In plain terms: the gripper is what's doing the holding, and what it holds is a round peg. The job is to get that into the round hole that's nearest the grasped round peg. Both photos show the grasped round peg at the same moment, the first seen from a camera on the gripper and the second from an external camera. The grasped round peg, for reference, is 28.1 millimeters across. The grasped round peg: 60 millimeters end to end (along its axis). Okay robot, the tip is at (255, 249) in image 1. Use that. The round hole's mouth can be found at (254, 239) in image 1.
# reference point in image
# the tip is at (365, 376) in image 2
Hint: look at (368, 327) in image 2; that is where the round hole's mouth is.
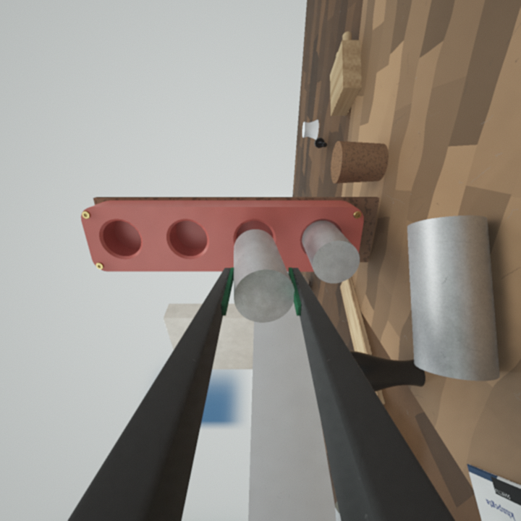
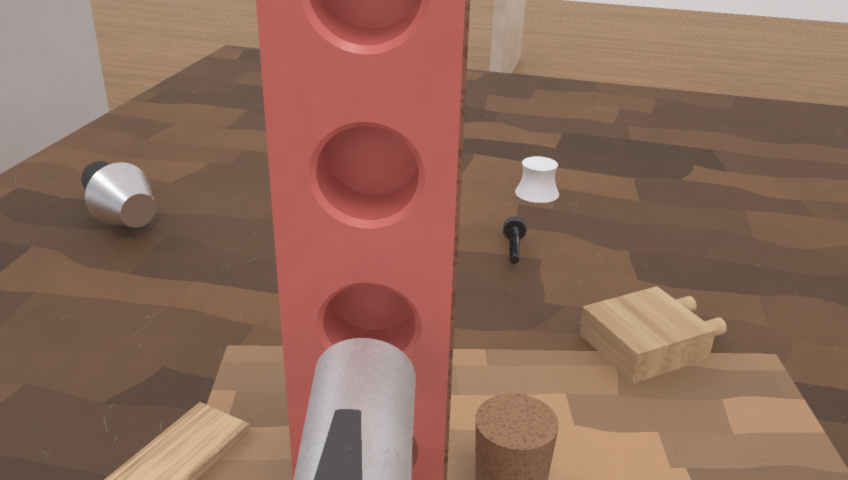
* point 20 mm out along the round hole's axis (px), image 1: (253, 249)
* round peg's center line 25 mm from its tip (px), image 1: (258, 265)
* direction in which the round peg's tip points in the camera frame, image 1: [-0.09, -0.39, 0.92]
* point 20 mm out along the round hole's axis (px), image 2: (362, 368)
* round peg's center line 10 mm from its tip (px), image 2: (362, 402)
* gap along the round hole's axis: 22.5 mm
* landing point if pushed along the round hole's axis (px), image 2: (372, 329)
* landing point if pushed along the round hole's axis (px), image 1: (255, 238)
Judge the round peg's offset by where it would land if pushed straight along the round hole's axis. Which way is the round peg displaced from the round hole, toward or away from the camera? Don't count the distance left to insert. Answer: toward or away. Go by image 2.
away
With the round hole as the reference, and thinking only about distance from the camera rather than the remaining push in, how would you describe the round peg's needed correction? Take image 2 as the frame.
Closer to the camera
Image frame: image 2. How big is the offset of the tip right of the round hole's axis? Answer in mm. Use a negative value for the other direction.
1.0
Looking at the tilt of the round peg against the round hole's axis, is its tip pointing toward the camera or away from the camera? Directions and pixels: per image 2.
toward
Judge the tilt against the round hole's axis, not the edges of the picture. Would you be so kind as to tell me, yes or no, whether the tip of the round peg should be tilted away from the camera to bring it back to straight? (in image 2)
Yes
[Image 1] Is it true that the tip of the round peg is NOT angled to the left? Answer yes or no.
no
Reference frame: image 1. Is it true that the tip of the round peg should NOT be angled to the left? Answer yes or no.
yes
